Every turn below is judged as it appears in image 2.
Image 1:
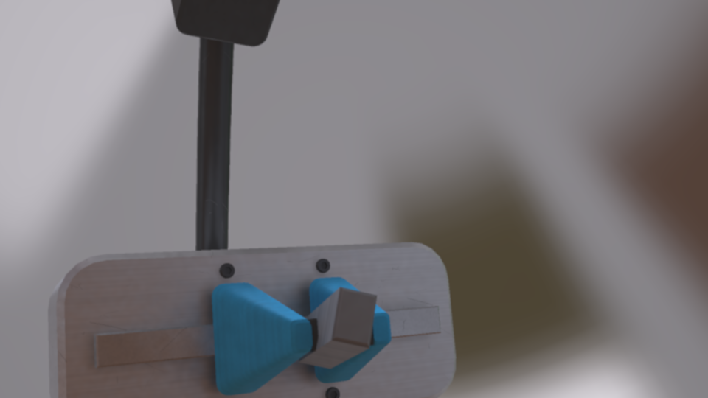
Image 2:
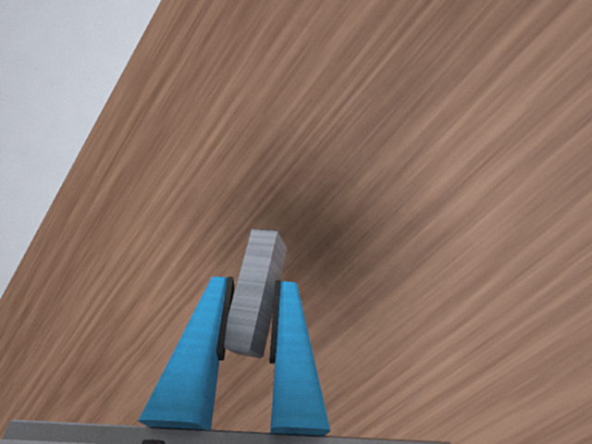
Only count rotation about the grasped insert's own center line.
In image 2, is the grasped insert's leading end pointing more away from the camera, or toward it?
Away
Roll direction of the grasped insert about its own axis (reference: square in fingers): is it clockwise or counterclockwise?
Counterclockwise
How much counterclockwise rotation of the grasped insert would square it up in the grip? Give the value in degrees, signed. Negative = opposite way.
-18.1
